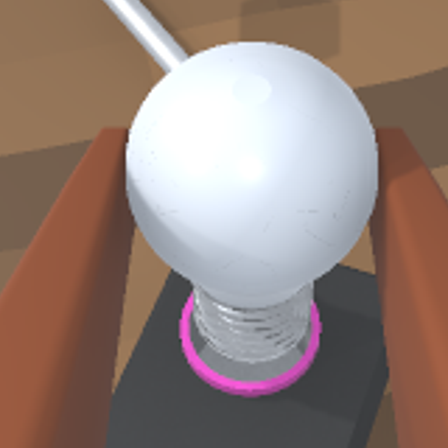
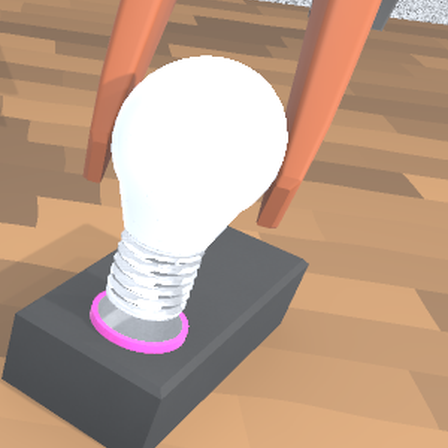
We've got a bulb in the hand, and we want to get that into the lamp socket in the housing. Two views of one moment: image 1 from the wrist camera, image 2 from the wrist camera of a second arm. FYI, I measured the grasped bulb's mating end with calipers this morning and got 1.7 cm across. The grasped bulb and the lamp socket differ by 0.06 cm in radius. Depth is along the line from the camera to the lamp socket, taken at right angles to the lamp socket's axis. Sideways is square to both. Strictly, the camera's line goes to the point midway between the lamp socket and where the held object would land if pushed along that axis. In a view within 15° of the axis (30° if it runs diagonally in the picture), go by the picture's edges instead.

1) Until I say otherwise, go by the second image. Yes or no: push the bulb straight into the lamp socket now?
Yes. It's lined up and straight, so push it straight in.
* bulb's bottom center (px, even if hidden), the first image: (252, 313)
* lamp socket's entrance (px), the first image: (250, 325)
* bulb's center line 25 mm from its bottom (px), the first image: (252, 219)
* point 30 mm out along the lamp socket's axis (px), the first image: (250, 214)
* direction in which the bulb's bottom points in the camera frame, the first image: [0.00, 0.56, 0.83]
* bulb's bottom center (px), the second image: (143, 299)
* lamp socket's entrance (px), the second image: (139, 315)
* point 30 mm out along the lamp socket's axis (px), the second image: (181, 191)
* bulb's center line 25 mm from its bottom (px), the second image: (178, 195)
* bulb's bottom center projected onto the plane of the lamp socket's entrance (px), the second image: (138, 314)
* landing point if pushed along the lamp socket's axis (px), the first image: (252, 327)
